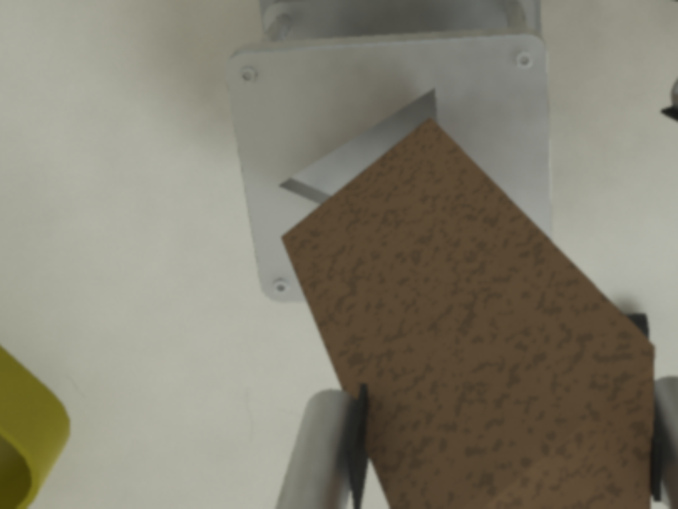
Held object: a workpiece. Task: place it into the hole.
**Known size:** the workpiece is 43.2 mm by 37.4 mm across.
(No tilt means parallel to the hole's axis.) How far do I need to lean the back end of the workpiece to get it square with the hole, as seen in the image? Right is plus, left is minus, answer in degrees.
-21°
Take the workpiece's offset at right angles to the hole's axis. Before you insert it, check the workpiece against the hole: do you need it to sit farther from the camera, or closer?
Closer
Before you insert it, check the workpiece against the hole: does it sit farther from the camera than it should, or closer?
Farther
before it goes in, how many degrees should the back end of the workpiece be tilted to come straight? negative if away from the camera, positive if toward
-5°
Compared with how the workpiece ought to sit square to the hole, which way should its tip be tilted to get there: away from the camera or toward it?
Toward it
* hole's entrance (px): (386, 180)
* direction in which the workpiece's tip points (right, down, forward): [-0.34, -0.33, 0.88]
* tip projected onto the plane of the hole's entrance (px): (387, 198)
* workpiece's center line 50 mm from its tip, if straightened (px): (362, 340)
